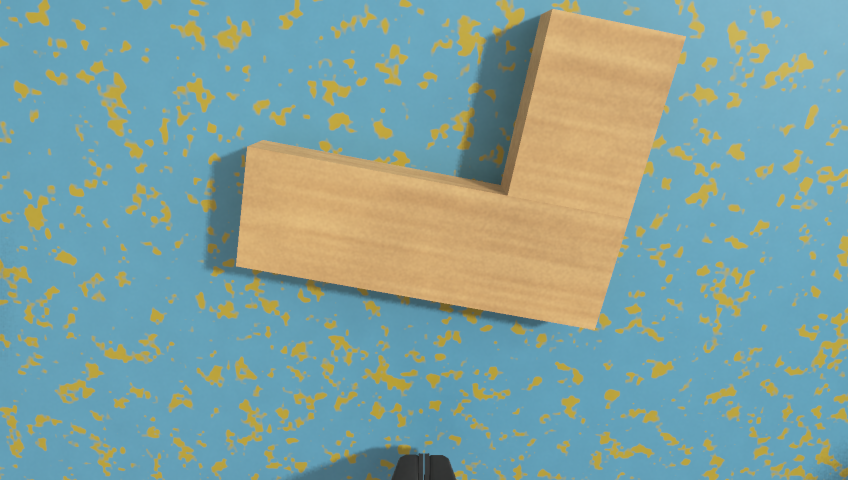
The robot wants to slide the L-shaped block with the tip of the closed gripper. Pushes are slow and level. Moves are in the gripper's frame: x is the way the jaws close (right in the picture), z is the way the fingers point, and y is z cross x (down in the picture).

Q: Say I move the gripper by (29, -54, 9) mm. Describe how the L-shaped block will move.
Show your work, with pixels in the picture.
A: The push goes from (423, 463) to (550, 266).
In the picture, it goes mostly up.
The center of mass is at (476, 200).
The push's line passes right of the center of mass.
Pushing up, right of the center of mass, turns it counterclockwise.
Answer: It slides, and turns counterclockwise by about 15° (seen from above).
